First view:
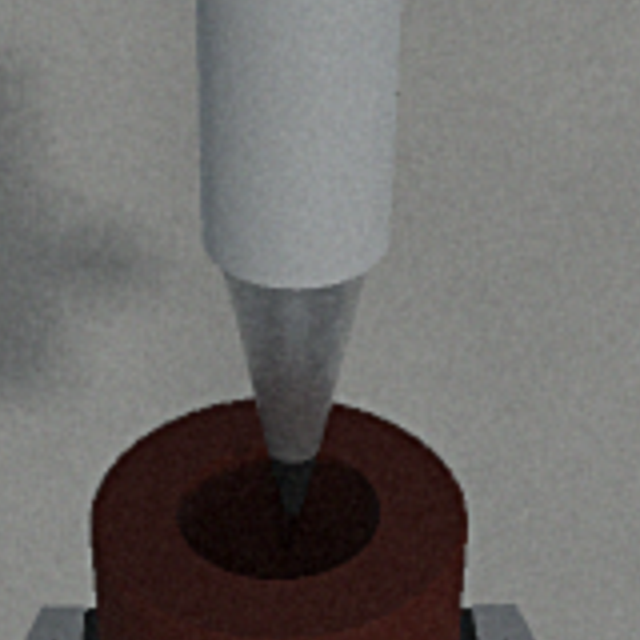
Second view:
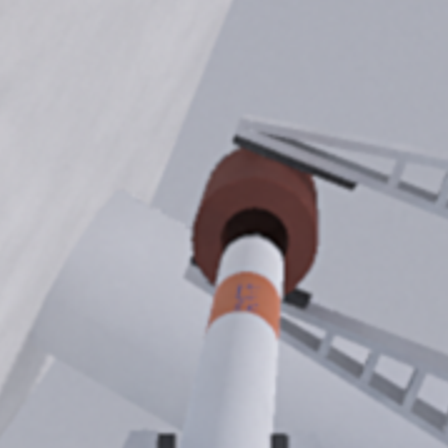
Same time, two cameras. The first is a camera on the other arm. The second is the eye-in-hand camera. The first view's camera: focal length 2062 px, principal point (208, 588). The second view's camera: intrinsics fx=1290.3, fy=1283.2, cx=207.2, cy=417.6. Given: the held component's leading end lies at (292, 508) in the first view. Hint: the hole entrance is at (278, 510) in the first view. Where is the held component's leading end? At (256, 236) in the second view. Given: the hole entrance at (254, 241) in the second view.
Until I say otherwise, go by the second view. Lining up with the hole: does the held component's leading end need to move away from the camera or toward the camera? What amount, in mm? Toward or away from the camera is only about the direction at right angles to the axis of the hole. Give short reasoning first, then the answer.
The second view: leading end at (256, 236), hole at (254, 241)
The first view: leading end at (292, 508), hole at (278, 510)
Let g be the gap along the axis, d the offset away from the second view's camera, and s the offset to the right in the second view
s ≈ 0.2 mm
In the second view it looks -0.7 mm out along the axis: 0.26 g + 0.96 d = -0.7
In the first view it looks 0.1 mm out along the axis: 0.75 g - 0.13 d - 0.65 s = 0.1
Solving: g = 0.2 mm, d = -0.8 mm
Final answer: Away, 0.8 mm

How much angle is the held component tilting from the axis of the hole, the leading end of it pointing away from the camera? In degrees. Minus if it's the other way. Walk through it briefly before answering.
If it were straight, the held component would be seen about 15° from end-on
It's seen about 15° from end-on
Its back end leans 15 - 15 = 0°
Final answer: 0
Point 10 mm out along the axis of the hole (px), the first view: (277, 373)
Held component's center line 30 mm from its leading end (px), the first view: (297, 40)
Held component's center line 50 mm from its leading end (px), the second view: (242, 330)
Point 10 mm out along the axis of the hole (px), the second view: (252, 256)
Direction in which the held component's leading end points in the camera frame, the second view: [0.07, -0.39, 0.92]
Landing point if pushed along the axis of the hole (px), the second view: (256, 236)
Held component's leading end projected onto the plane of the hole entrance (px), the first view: (292, 510)
